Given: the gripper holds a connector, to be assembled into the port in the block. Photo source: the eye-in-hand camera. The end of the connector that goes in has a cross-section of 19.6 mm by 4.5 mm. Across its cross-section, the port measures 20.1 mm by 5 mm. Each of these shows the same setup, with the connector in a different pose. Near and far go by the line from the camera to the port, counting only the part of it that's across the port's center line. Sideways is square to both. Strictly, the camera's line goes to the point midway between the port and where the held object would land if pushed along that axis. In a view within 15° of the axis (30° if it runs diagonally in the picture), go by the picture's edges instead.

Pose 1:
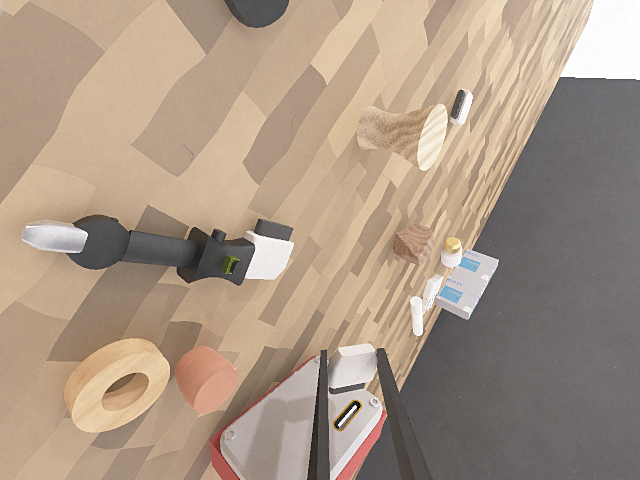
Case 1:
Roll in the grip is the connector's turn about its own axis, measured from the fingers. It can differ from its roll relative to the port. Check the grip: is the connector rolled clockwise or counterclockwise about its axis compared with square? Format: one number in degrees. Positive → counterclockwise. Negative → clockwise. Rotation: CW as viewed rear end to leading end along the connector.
22
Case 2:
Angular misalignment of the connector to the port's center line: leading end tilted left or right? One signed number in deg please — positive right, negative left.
-3
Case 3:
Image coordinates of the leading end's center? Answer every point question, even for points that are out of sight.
(346, 388)
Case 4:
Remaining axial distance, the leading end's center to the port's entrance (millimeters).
21.7 mm

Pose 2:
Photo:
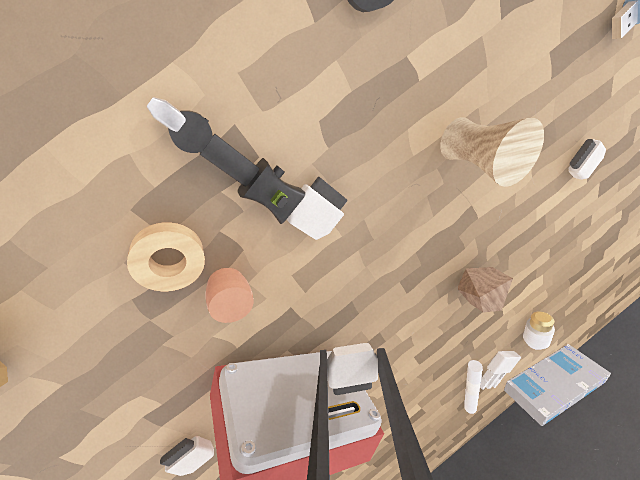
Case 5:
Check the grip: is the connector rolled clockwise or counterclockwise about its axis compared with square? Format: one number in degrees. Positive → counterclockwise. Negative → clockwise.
11
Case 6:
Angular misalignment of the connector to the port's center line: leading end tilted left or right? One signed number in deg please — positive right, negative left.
18
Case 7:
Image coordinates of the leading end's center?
(352, 389)
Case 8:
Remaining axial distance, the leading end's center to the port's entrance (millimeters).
12.9 mm

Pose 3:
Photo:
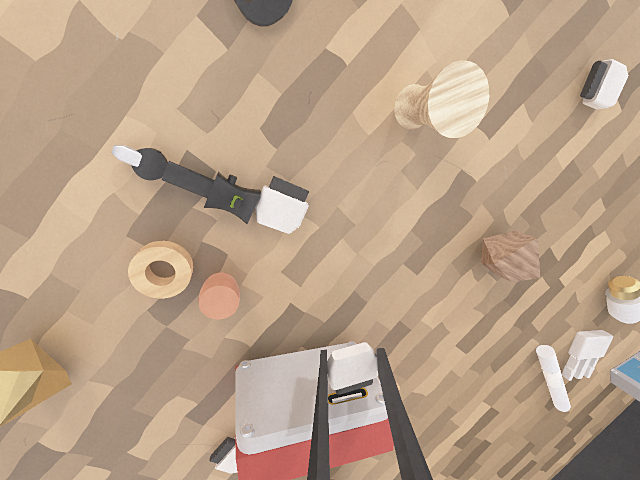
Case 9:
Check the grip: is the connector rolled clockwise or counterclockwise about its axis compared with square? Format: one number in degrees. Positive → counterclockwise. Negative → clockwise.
14
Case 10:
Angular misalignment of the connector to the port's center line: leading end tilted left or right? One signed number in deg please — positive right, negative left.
6
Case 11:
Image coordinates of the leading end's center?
(354, 386)
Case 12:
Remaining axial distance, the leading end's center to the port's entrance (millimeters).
5.3 mm

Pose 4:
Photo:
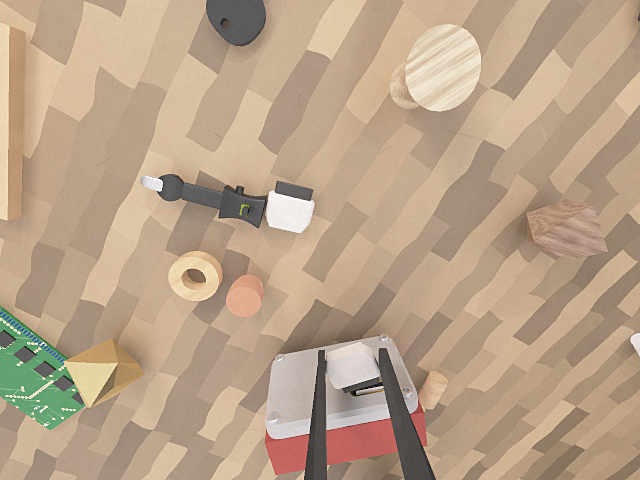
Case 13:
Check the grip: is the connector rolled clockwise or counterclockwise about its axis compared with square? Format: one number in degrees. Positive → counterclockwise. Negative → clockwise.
2
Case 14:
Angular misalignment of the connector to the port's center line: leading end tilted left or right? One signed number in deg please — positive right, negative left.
12
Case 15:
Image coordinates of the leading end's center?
(361, 384)
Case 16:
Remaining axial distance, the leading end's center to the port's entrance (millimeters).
3.5 mm

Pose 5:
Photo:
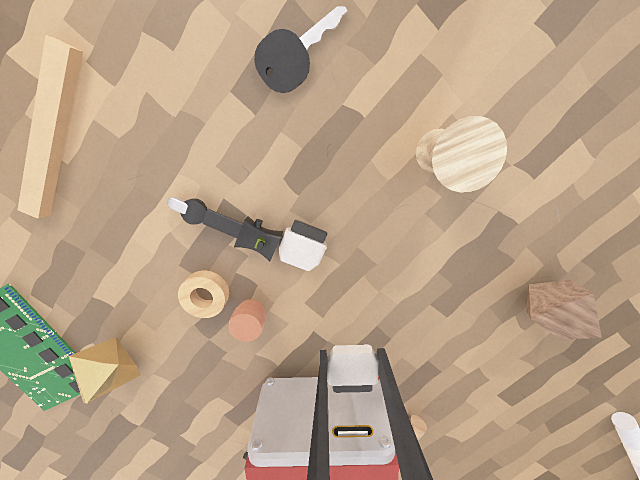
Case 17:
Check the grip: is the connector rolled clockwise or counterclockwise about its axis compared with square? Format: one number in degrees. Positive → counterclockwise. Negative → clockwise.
0
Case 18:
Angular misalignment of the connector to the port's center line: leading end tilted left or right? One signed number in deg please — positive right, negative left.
0
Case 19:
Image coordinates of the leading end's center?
(352, 389)
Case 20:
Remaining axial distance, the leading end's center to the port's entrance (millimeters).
28.5 mm
